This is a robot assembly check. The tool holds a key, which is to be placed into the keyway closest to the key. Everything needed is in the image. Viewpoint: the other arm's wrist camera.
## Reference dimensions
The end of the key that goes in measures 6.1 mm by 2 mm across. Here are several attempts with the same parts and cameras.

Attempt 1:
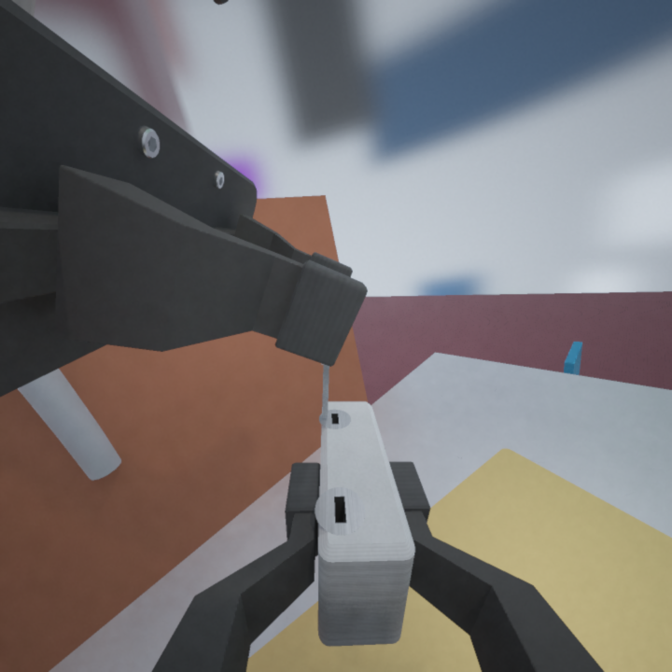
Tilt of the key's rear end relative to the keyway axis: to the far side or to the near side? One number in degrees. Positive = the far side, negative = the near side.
-4.0
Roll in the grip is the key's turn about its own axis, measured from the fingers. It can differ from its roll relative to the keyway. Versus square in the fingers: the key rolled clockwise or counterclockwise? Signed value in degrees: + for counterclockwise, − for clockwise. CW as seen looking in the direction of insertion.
0.0
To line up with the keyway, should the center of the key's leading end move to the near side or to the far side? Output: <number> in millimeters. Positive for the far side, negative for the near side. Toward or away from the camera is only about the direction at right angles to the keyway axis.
-0.1
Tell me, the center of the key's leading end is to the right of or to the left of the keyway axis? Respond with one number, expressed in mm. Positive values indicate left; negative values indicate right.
3.9
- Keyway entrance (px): (335, 418)
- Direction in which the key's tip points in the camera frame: [-0.04, 0.93, 0.36]

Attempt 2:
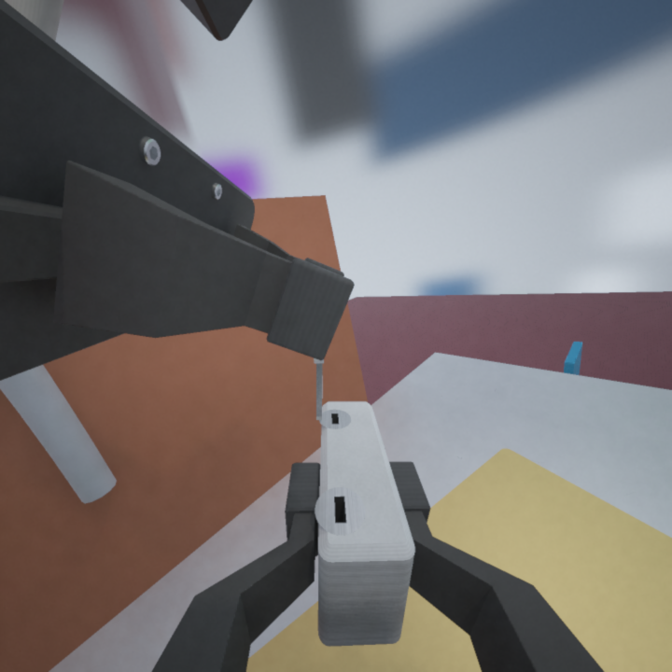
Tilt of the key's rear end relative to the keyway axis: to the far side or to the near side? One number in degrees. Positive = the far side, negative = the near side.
0.0
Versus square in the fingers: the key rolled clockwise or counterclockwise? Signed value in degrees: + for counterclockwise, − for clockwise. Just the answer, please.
0.0
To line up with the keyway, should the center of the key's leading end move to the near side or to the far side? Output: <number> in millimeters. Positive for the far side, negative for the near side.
0.1
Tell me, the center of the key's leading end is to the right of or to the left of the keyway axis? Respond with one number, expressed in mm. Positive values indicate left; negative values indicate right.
5.9
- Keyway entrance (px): (335, 418)
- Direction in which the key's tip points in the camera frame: [-0.02, 0.95, 0.30]

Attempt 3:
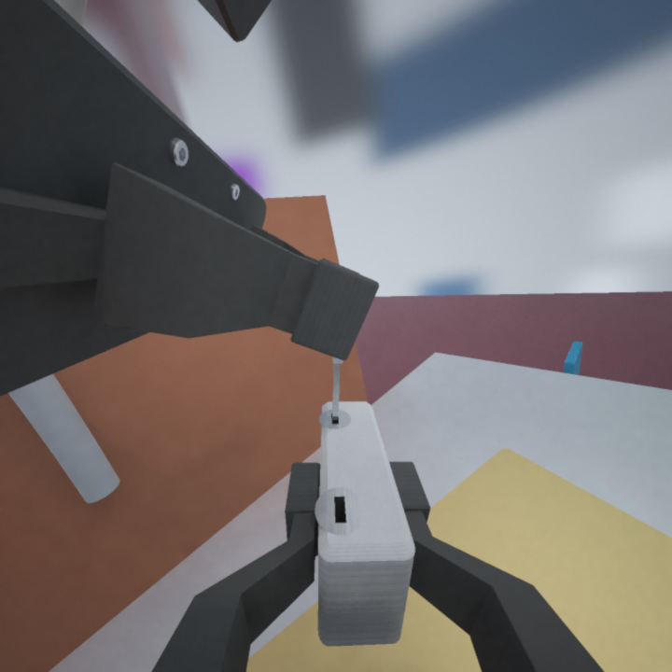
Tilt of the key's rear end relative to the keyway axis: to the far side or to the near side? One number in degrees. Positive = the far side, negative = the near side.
0.0
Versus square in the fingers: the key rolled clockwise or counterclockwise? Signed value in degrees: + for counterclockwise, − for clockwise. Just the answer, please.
0.0
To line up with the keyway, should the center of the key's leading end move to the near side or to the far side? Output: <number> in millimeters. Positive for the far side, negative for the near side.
0.0
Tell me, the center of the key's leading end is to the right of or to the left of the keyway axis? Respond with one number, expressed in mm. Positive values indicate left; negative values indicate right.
0.0
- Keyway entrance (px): (335, 418)
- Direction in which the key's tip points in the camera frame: [-0.02, 0.95, 0.30]

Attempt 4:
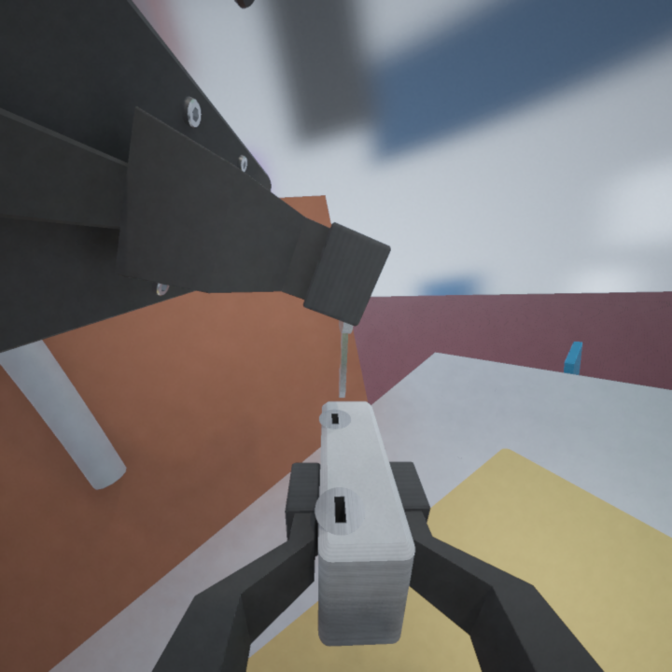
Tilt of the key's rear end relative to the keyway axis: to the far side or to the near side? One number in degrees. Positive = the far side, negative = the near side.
5.2
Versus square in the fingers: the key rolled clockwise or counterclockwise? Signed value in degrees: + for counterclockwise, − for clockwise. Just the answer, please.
1.2
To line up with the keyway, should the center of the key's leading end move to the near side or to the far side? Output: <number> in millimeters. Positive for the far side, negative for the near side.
-0.4
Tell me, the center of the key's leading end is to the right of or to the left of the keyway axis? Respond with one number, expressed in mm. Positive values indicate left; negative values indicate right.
-2.2
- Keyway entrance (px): (335, 418)
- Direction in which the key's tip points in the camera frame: [-0.04, 0.98, 0.21]

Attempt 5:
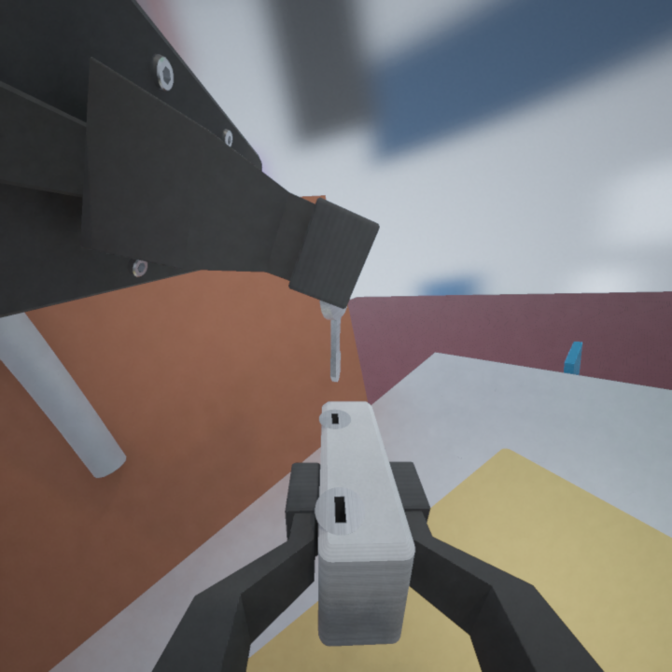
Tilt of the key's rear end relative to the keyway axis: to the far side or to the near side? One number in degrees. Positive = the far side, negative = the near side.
-2.3
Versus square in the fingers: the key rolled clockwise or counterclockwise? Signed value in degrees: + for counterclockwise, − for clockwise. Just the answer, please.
-18.7
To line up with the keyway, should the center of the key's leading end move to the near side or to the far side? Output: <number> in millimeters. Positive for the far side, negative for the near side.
-3.2
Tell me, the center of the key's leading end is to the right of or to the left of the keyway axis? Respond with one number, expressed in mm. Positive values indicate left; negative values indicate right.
0.2
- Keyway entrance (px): (335, 418)
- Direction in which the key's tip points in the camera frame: [-0.02, 0.94, 0.34]

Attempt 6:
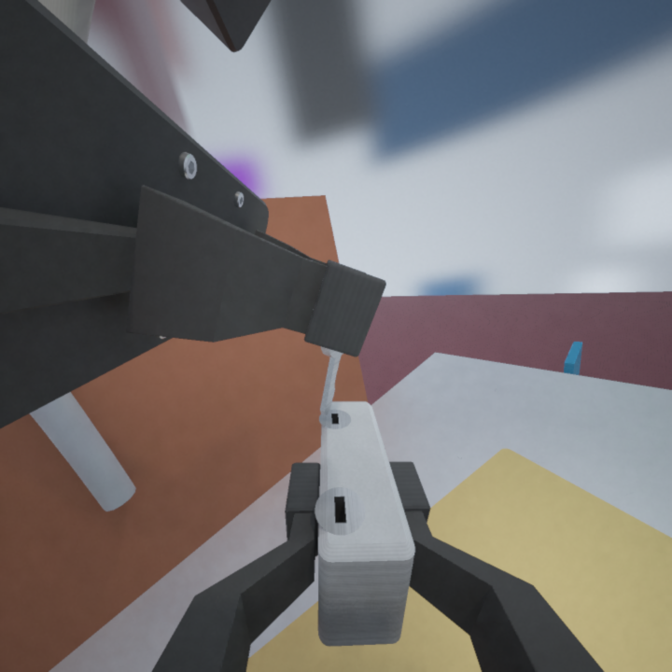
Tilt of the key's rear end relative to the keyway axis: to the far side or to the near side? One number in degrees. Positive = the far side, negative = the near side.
1.2
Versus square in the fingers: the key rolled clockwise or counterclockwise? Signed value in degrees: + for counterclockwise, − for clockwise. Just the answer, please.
-27.0
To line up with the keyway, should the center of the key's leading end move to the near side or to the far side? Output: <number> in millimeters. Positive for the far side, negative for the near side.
-0.7
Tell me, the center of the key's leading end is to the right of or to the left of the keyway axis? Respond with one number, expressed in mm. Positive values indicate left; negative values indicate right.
3.9
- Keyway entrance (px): (335, 418)
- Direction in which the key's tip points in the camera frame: [-0.18, 0.95, 0.27]

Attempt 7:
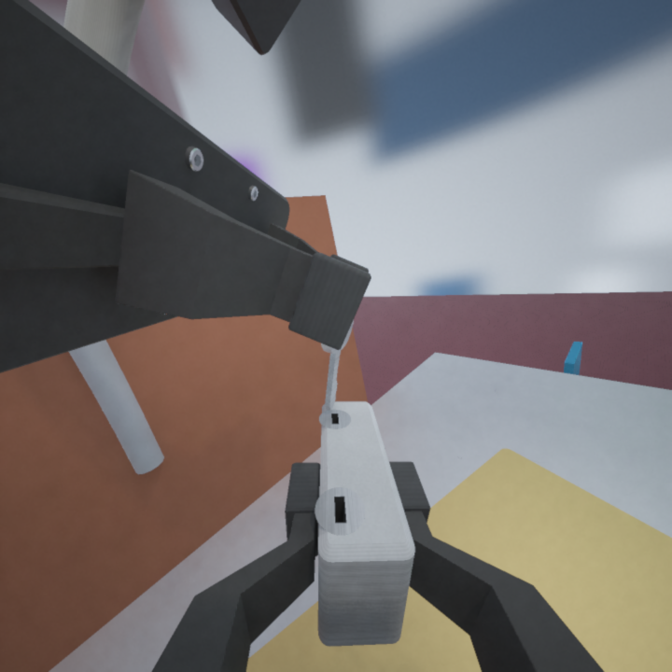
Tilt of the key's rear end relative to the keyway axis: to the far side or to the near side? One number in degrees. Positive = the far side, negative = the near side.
0.2
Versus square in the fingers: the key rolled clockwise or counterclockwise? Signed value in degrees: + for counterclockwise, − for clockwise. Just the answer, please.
-15.0
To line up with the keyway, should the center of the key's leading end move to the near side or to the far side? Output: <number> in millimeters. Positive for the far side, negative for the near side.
-3.1
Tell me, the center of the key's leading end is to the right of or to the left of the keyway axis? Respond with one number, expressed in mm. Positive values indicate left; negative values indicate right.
2.2
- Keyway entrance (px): (335, 418)
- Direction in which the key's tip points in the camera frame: [-0.11, 0.95, 0.29]

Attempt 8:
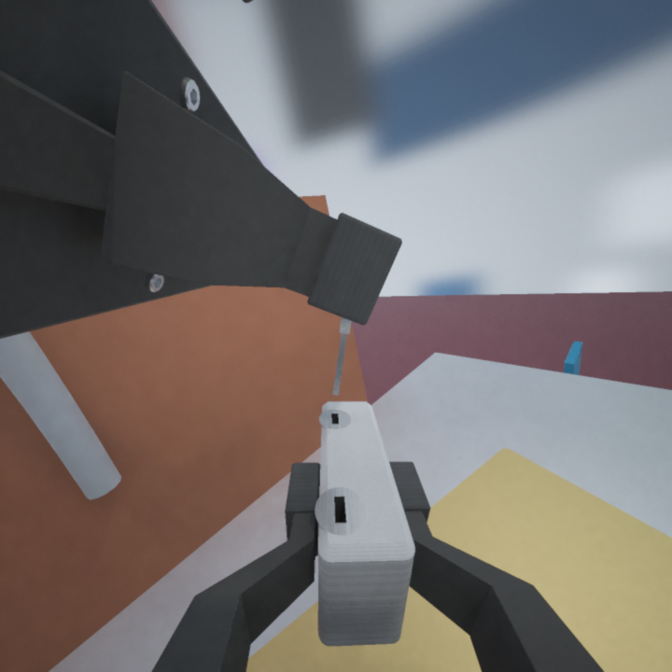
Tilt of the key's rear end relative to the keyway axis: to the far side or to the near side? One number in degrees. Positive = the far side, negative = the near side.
-1.1
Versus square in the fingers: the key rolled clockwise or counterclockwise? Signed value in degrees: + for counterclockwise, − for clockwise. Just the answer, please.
-6.6
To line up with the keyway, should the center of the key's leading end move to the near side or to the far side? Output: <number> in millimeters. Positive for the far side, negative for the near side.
0.0
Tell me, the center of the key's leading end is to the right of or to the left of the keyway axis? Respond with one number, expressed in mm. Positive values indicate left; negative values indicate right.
0.0
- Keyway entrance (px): (335, 418)
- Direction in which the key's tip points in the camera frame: [-0.13, 0.94, 0.32]
